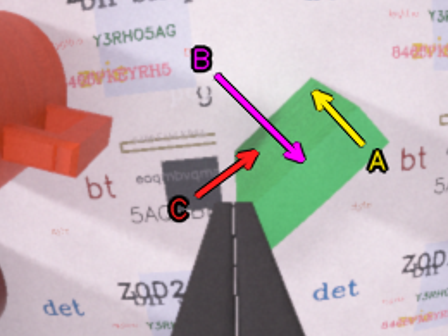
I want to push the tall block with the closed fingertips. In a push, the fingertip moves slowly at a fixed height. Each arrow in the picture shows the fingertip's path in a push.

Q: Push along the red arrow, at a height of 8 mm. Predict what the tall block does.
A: It slides along with almost no turn.
